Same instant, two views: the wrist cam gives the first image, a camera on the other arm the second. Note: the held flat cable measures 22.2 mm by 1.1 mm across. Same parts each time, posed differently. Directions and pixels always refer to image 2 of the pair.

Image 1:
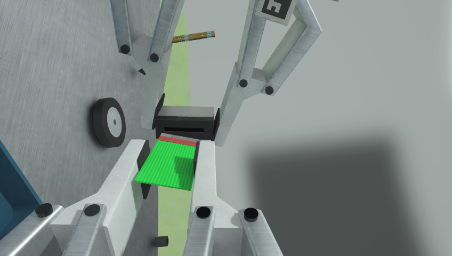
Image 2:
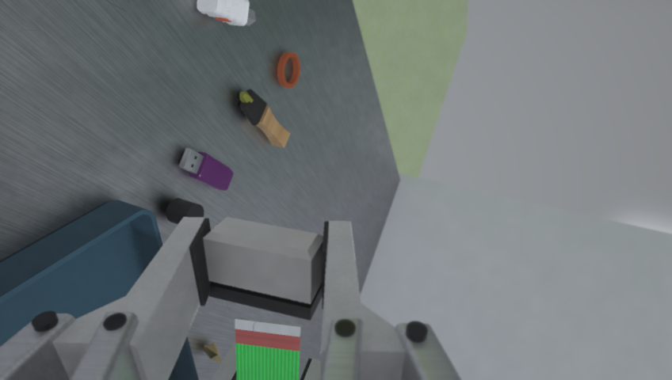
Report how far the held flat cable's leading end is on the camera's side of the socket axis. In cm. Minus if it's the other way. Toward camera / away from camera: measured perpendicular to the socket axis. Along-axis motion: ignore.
0.1

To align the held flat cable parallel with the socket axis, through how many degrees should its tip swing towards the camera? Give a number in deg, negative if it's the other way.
5

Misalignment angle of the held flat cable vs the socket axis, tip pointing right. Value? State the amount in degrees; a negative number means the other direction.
2
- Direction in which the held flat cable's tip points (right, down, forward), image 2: [0.06, -0.94, -0.34]
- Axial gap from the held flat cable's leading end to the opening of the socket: 1.0 cm

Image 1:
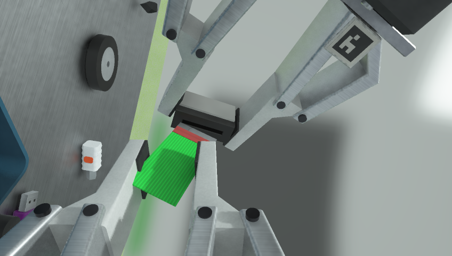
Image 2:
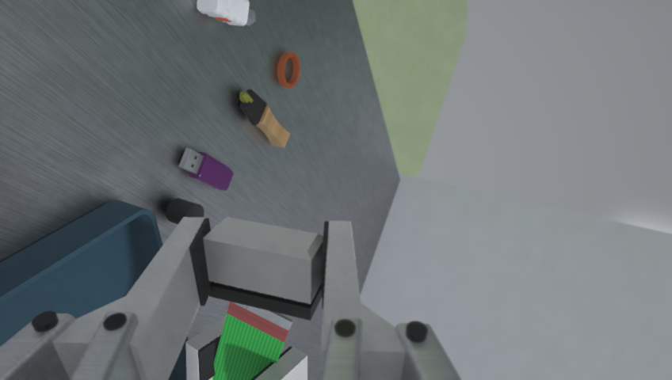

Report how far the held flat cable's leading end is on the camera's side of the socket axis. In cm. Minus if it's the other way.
-0.1

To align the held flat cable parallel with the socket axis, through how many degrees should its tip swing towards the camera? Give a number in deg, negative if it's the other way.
-7

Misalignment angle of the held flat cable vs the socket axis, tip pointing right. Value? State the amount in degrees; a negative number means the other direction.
15
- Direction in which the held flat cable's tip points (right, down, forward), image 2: [0.31, -0.83, -0.46]
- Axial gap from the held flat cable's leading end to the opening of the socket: 0.5 cm

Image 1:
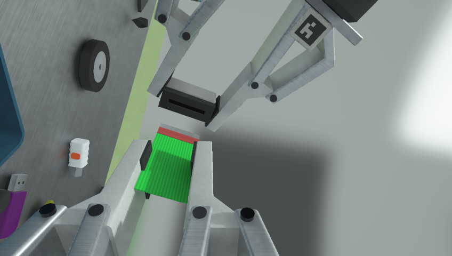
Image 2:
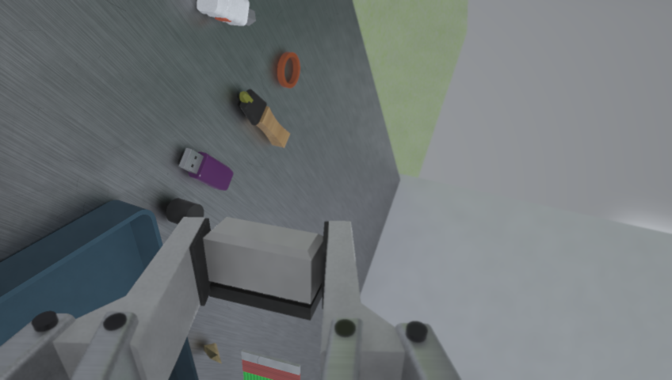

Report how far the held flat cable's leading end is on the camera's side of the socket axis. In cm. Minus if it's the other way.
0.0

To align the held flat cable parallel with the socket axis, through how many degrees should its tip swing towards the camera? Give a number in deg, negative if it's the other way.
0

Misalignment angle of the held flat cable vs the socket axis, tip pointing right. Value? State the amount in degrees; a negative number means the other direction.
0
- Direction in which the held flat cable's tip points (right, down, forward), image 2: [0.04, -0.90, -0.43]
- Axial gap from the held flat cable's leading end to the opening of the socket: 2.8 cm

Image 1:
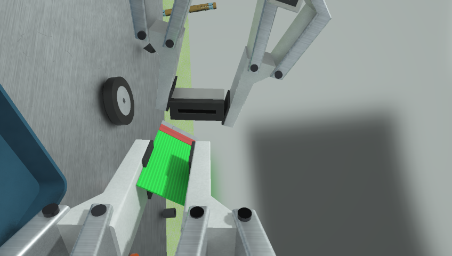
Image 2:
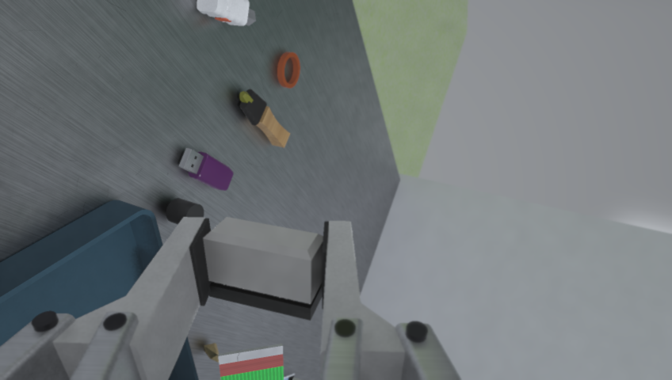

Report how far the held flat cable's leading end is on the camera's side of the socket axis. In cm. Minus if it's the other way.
-0.2

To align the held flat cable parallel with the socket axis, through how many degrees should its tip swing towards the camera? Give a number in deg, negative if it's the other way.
0

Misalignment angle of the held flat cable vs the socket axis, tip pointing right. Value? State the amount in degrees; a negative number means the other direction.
0
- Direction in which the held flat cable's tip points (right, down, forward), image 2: [0.04, -0.90, -0.43]
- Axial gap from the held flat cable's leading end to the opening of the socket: 2.5 cm

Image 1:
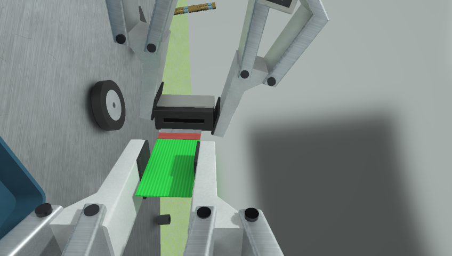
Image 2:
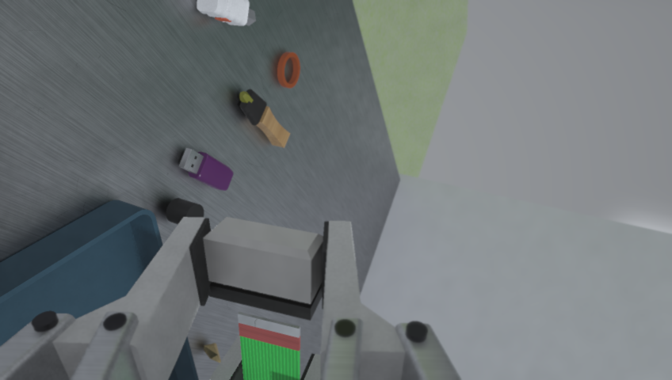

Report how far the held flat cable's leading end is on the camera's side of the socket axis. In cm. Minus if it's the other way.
0.0

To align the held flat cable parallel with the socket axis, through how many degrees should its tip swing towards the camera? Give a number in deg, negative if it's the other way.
0

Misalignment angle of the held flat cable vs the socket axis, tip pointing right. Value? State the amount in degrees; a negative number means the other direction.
0
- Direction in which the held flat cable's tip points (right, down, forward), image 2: [0.04, -0.90, -0.43]
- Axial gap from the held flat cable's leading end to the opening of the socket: 1.0 cm

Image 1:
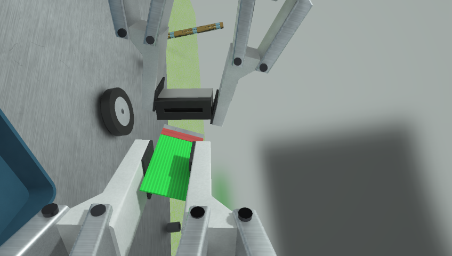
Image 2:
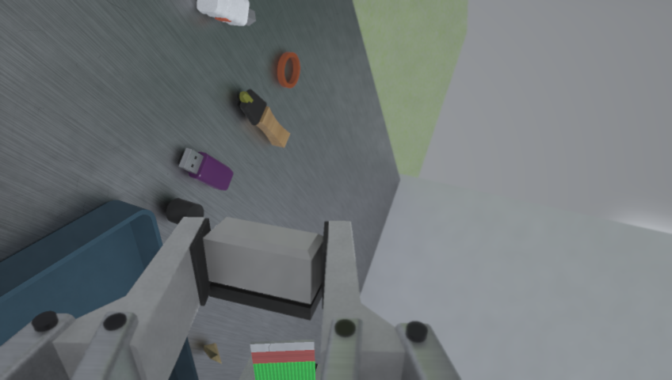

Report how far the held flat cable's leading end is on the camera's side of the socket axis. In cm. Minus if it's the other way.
-0.1

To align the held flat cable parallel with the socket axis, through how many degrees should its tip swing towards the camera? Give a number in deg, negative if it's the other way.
-3

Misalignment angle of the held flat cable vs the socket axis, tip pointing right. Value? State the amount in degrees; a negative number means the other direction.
-3
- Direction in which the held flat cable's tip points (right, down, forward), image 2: [0.00, -0.88, -0.48]
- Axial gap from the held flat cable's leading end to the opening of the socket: 2.1 cm
